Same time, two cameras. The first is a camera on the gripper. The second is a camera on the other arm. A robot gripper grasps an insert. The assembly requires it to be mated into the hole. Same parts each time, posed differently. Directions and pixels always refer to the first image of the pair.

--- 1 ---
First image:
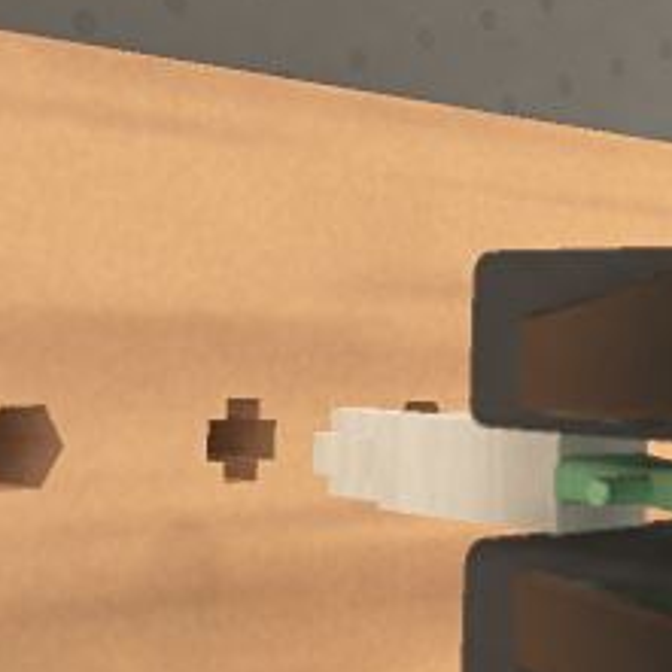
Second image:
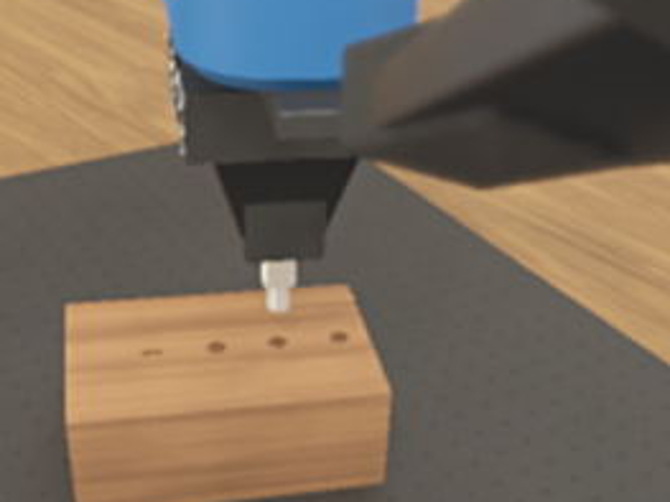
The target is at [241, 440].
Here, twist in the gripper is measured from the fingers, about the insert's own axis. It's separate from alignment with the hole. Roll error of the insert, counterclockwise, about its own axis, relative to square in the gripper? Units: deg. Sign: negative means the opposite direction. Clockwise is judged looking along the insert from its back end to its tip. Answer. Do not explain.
0
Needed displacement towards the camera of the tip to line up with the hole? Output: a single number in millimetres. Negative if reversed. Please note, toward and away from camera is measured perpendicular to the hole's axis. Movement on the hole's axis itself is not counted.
0.0
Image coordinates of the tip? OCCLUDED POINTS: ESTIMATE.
[345, 451]

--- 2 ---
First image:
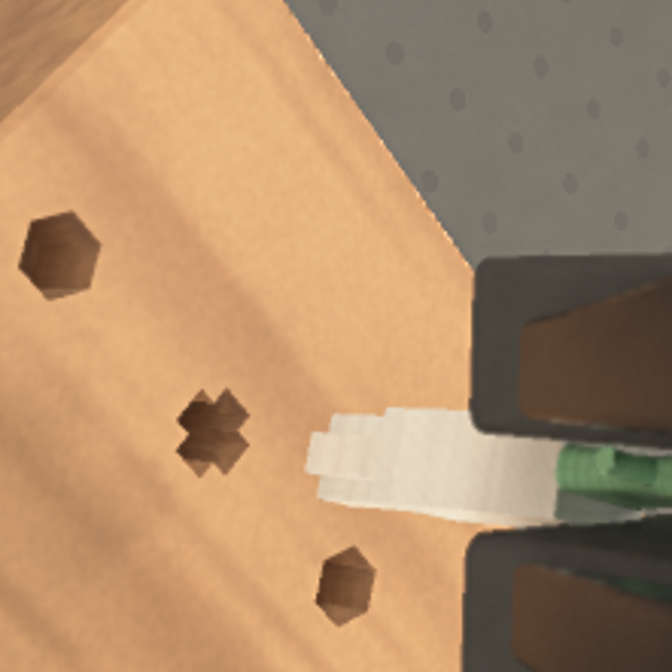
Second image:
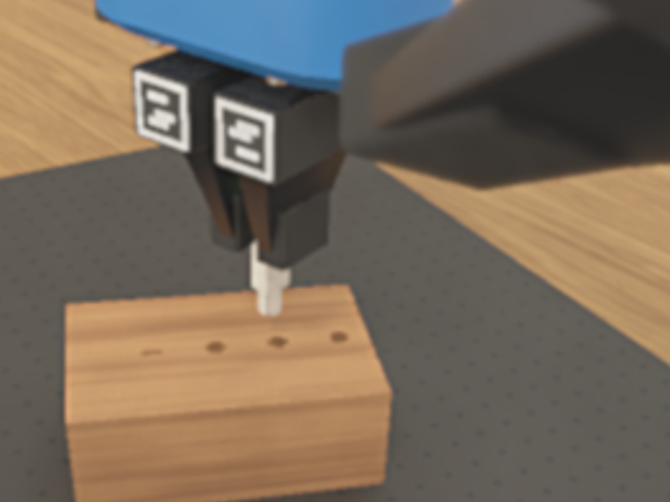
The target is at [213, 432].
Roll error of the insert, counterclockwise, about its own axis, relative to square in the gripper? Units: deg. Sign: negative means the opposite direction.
-12
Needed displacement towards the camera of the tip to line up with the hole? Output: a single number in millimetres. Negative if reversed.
2.2
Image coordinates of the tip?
[338, 459]

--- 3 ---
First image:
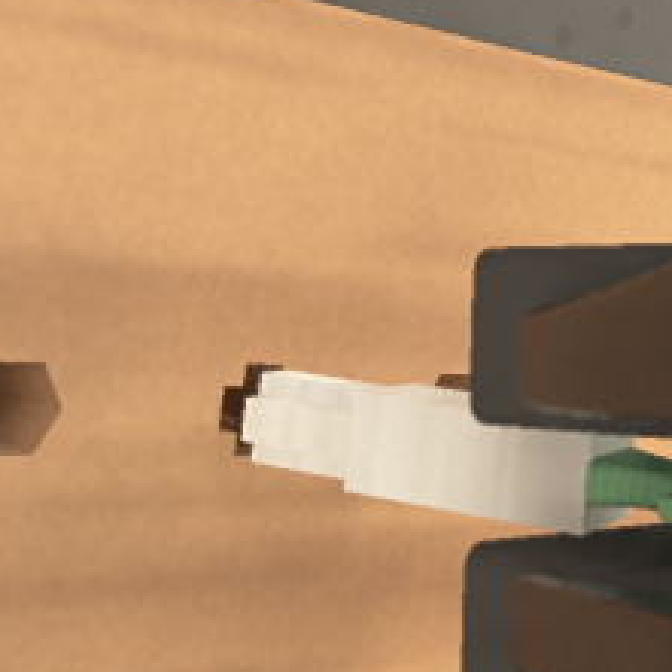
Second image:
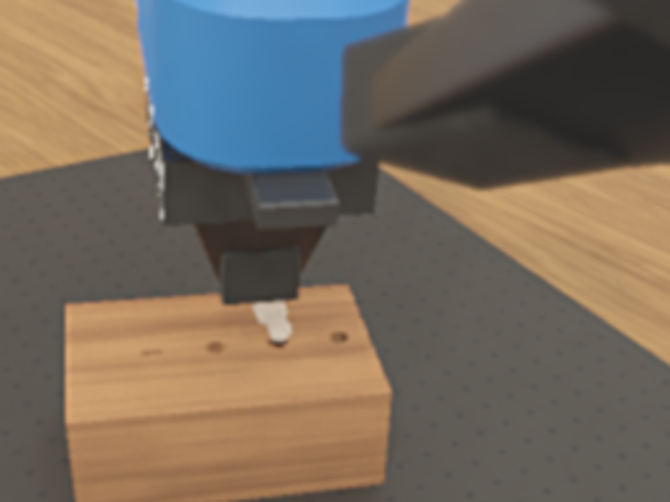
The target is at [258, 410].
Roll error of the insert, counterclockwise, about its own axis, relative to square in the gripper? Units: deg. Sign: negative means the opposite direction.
2
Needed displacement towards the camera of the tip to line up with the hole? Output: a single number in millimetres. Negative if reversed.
-1.1
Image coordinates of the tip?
[267, 415]

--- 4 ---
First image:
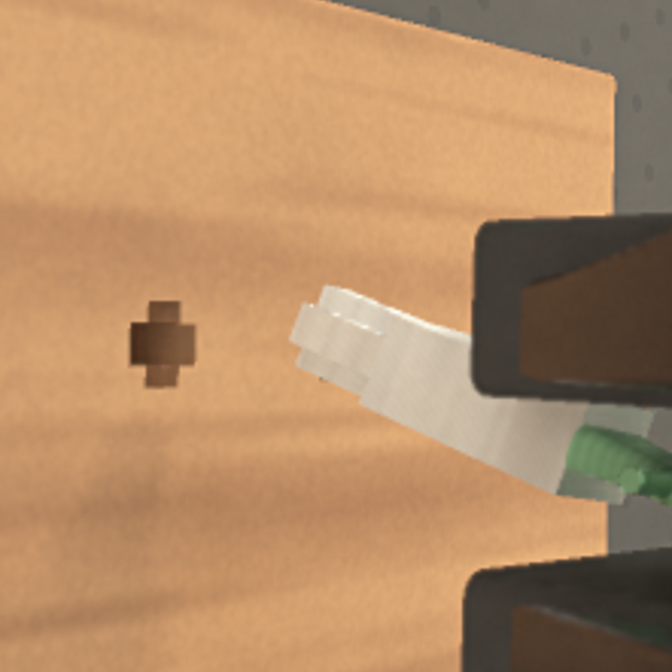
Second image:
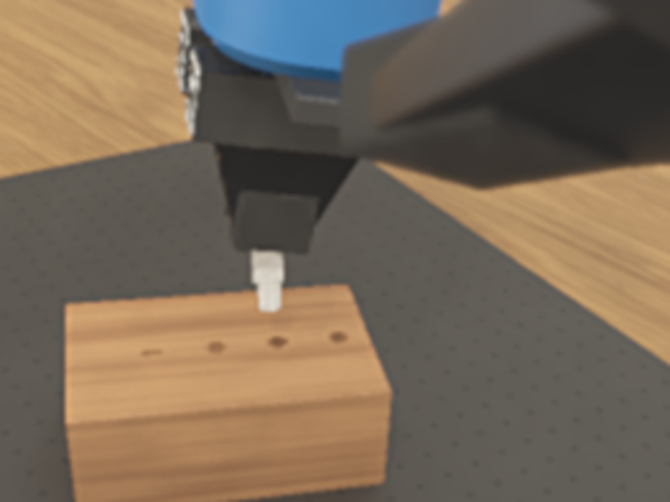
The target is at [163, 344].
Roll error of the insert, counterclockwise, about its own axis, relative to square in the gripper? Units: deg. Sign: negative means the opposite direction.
-8
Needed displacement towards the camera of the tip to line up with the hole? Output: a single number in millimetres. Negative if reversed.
2.3
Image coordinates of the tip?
[322, 327]

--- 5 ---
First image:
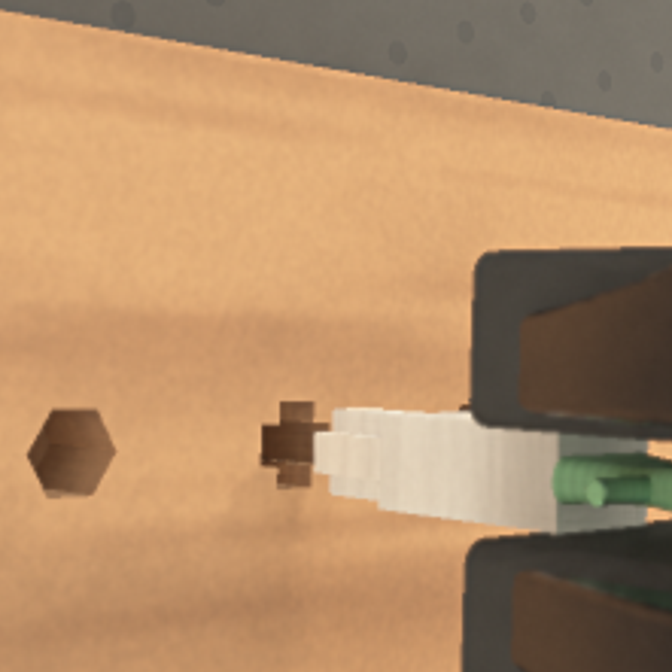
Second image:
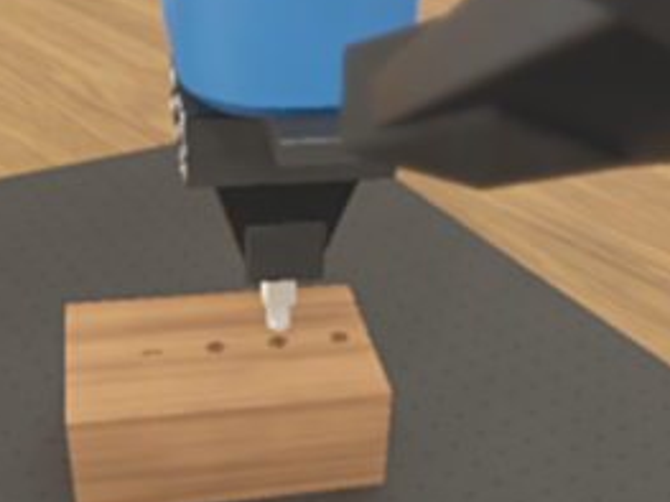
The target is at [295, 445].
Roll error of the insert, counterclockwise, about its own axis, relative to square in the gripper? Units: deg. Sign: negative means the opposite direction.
0
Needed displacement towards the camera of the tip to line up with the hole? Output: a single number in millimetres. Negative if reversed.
-0.1
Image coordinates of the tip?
[346, 450]

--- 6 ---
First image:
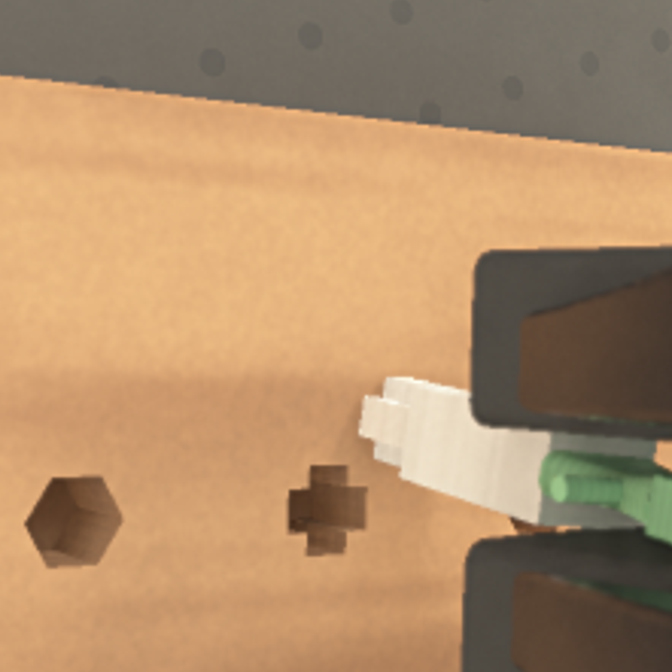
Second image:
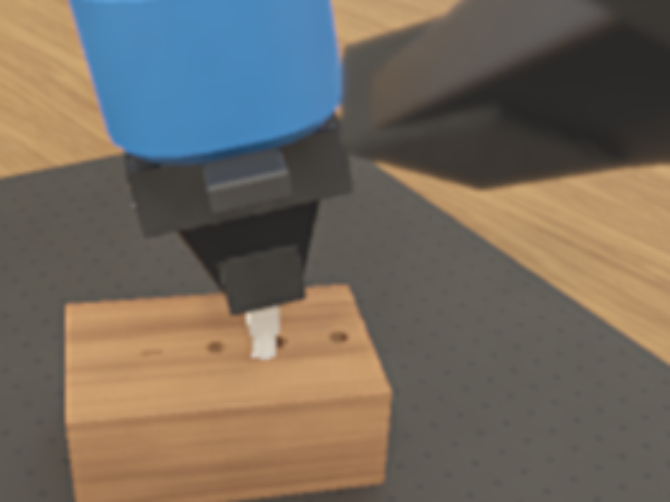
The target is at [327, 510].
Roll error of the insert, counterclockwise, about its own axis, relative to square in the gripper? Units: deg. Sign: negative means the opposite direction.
-5
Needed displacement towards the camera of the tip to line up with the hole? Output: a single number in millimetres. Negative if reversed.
3.7
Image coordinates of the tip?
[395, 418]
